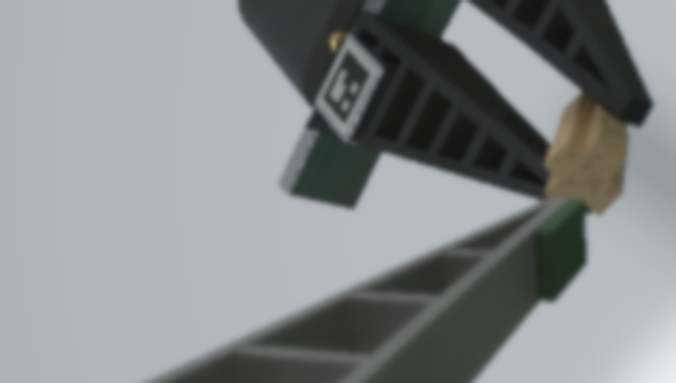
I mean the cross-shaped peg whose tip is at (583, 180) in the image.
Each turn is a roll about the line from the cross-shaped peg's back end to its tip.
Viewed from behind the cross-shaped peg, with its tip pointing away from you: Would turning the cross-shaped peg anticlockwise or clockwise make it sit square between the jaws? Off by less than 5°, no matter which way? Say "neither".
clockwise
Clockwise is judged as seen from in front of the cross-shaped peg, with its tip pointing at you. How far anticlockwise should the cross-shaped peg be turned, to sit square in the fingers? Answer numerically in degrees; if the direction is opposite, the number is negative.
15
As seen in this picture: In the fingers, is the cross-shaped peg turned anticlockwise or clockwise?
clockwise
